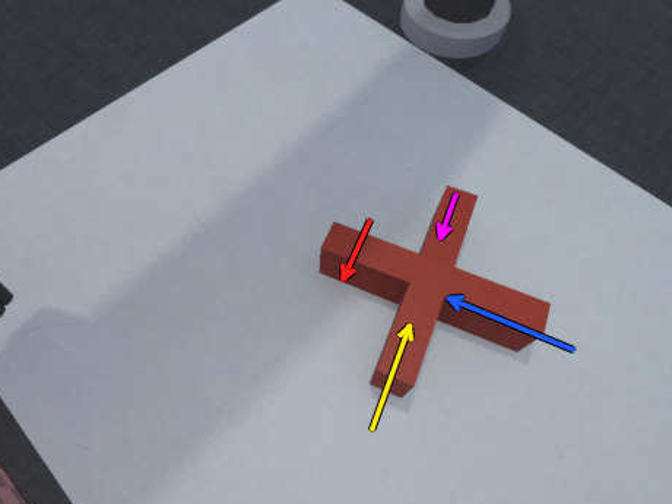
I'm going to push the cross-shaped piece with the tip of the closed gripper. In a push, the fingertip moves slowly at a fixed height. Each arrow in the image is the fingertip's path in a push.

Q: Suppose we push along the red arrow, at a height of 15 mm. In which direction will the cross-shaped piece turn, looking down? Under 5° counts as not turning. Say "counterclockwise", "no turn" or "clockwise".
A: counterclockwise
